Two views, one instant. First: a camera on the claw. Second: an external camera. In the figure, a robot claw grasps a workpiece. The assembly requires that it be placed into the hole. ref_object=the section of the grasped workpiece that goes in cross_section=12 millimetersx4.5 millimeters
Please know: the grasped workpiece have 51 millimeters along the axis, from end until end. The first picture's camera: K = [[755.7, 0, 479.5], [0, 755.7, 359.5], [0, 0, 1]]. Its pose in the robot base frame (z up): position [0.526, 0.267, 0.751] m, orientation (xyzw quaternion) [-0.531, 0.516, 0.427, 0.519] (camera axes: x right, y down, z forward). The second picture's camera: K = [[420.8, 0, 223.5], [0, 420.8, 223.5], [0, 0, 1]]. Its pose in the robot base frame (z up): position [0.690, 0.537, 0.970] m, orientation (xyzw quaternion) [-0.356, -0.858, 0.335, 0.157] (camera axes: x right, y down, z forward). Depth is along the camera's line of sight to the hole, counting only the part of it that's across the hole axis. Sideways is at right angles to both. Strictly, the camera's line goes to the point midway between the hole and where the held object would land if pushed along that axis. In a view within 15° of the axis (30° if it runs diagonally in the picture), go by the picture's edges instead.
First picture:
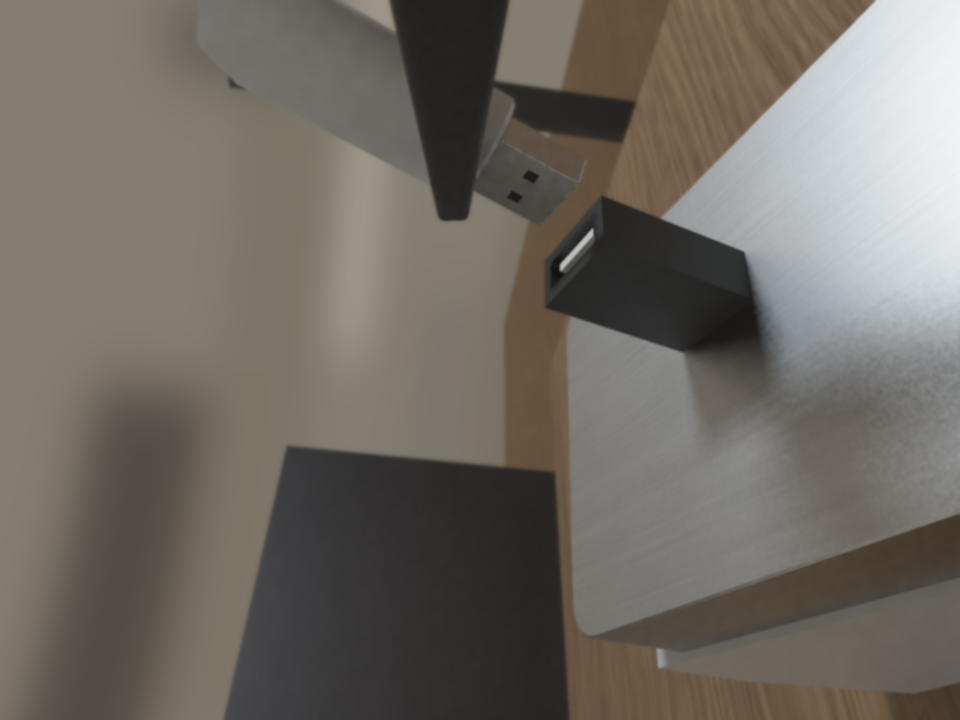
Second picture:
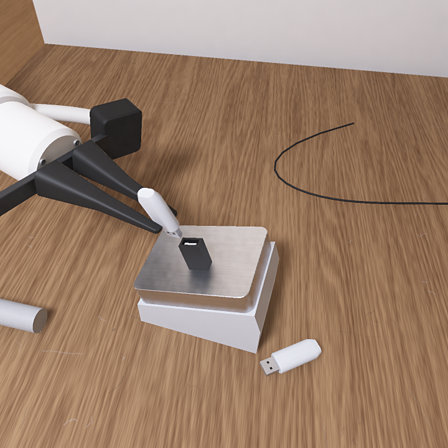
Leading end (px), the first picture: (562, 194)
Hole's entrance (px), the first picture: (571, 253)
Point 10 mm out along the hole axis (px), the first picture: (513, 232)
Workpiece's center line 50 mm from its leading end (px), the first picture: (219, 6)
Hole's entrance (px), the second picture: (190, 242)
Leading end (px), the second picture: (175, 234)
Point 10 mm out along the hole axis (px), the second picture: (186, 232)
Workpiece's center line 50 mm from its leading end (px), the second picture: (146, 193)
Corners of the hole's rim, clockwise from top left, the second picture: (184, 239), (199, 239), (196, 245), (181, 244)
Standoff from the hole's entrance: 8 mm
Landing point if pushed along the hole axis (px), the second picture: (178, 241)
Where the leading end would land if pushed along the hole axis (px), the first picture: (609, 212)
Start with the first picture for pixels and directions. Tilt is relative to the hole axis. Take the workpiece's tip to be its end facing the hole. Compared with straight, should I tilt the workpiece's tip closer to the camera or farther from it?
Farther from the camera.
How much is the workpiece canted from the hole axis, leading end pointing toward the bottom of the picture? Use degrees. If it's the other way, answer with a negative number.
+8
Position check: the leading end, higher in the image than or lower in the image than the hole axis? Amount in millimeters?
Higher, 7 mm
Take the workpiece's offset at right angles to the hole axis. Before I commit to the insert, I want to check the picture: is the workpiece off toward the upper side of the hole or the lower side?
It's off toward the upper side in the picture.
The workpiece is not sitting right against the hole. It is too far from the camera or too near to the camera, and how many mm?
Too near to the camera, by 7 mm.
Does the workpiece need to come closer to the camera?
No.
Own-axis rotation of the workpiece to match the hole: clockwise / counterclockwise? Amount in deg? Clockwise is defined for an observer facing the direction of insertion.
Counterclockwise, 10°
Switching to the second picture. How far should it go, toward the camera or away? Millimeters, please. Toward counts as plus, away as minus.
+6 mm
